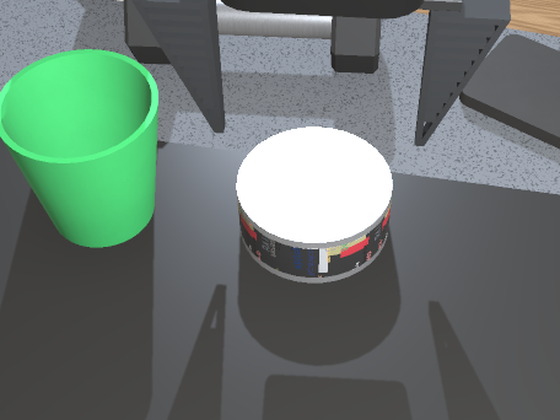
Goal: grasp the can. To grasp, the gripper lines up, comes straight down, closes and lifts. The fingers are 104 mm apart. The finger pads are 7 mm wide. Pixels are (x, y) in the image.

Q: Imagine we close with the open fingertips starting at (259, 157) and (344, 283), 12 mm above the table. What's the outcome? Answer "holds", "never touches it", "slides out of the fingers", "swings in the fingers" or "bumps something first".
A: holds
